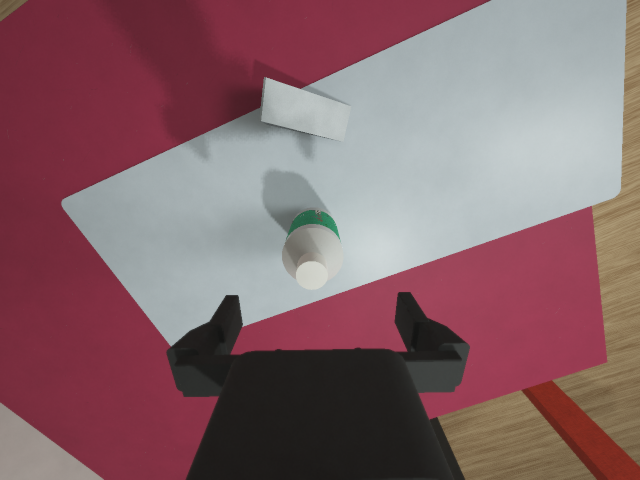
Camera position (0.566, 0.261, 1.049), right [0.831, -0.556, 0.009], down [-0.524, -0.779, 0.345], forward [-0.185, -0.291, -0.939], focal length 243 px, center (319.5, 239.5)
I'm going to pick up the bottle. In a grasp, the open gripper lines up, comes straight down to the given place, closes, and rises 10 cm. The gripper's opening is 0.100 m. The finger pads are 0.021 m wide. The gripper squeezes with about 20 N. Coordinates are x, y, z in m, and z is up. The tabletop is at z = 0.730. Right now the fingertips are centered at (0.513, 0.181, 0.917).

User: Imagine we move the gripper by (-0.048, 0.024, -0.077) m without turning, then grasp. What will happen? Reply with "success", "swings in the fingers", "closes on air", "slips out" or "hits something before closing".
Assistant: hits something before closing
